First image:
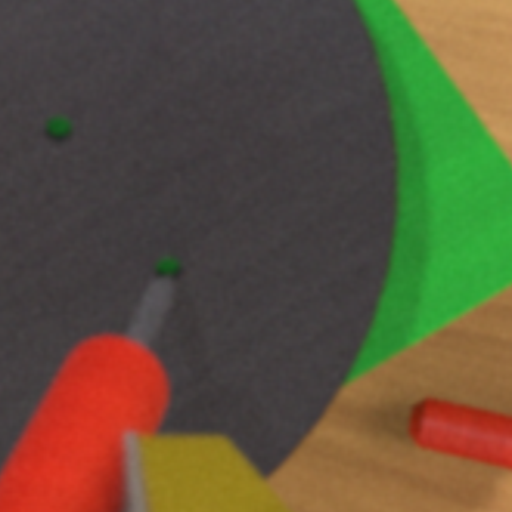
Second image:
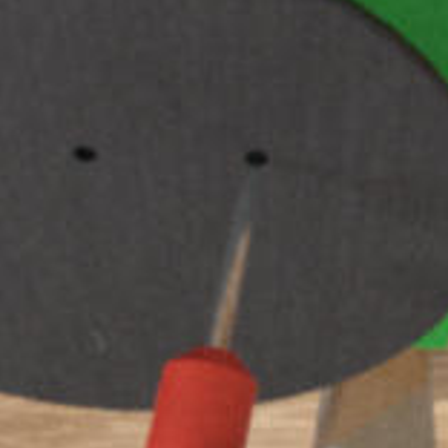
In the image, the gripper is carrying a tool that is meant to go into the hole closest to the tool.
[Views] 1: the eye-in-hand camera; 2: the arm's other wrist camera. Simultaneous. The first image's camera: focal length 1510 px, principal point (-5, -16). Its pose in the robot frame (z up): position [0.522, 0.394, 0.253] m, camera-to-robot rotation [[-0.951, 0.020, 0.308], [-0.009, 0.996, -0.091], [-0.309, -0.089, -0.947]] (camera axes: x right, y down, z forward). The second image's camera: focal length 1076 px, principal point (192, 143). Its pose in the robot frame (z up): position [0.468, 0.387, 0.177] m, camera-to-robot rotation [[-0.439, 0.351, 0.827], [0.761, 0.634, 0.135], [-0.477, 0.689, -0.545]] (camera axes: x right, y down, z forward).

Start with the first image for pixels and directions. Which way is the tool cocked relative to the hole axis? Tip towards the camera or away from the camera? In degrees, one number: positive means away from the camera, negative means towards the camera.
2
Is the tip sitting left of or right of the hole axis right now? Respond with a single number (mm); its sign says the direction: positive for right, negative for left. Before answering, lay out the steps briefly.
Tip at (169, 275), hole at (168, 269)
Gap along the axis ≈ 1.2 mm
Pushed straight in, it lands at (169, 270)
Its miss has a component of 0.4 px right
Scale that way ≈ 11.45 px/mm
Offset = 0.4 / 11.45 = 0.0 mm
Final answer: 0.0
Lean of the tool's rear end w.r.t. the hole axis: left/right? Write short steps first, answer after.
Tip at (169, 275)
30 mm back along its center line: (81, 454)
If it were straight, that would be at (188, 469)
The difference has a component of 105.5 px left
At about 14.68 px/mm, that's 105.5 / 14.68 = 7.2 mm
Its rear end leans asin(7.2 / 30) = 14° that way, so its tip points right
Final answer: left
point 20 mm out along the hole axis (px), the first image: (179, 385)
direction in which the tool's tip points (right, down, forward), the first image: [0.31, -0.23, 0.92]
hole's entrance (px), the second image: (256, 158)
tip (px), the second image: (256, 168)
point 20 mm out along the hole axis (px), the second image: (246, 349)
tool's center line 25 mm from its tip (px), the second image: (198, 434)
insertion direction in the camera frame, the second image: [0.08, -0.77, 0.64]
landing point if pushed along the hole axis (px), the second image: (256, 158)
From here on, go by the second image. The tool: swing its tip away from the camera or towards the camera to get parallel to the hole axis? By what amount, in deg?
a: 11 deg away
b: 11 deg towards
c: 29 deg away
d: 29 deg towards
a
